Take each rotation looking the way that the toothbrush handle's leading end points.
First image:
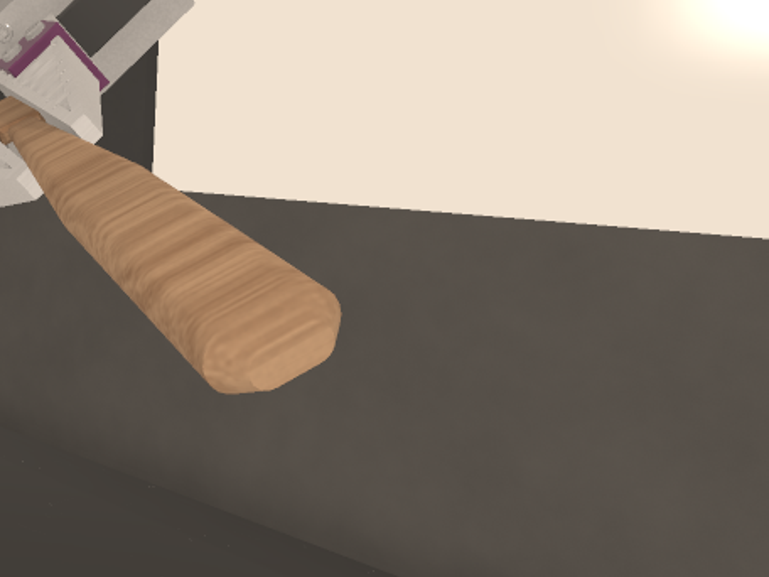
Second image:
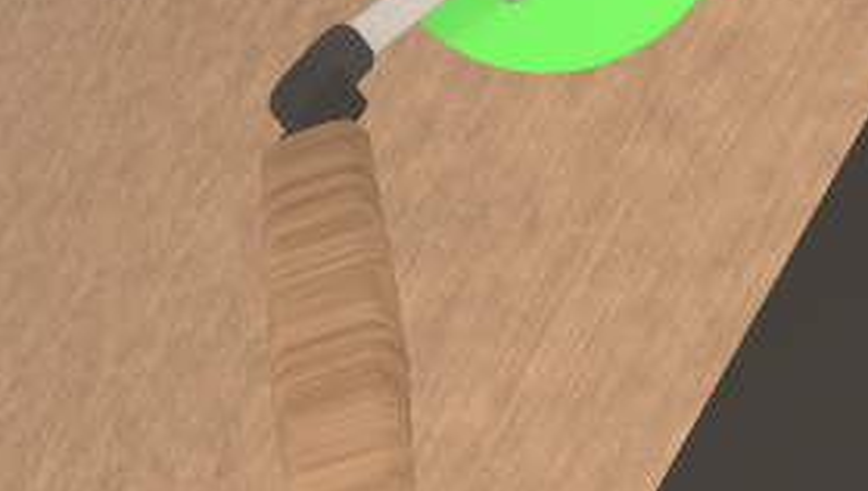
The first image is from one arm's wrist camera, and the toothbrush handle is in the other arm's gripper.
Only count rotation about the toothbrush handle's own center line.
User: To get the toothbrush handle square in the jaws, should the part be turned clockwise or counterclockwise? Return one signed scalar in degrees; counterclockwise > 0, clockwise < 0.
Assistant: -17
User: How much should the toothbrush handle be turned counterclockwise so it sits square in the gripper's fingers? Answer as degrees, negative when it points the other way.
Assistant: -17
